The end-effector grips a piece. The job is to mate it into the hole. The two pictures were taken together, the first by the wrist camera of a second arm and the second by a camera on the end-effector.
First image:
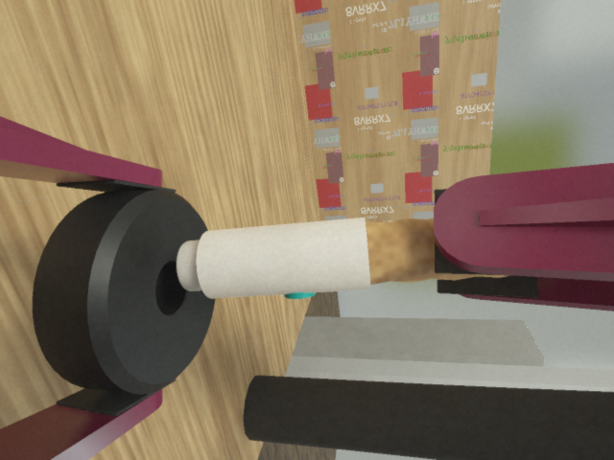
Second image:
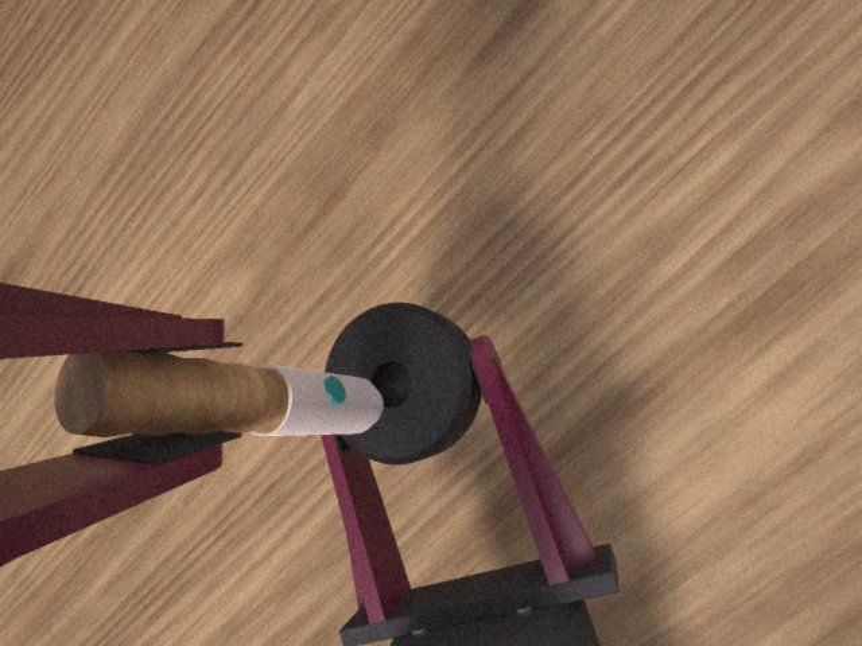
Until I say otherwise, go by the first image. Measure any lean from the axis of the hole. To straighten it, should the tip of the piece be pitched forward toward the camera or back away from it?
The tip should be pitched back away from the camera.

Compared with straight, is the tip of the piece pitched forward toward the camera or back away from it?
The tip is pitched forward toward the camera.

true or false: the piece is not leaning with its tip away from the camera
true

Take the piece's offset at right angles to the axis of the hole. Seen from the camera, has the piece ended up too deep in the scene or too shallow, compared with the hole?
Too shallow

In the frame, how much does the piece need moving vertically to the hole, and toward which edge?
5.5 mm, toward the bottom edge

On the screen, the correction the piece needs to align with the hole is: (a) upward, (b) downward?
(b) downward

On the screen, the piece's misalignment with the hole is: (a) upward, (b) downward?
(a) upward

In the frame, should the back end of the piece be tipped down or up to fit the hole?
down
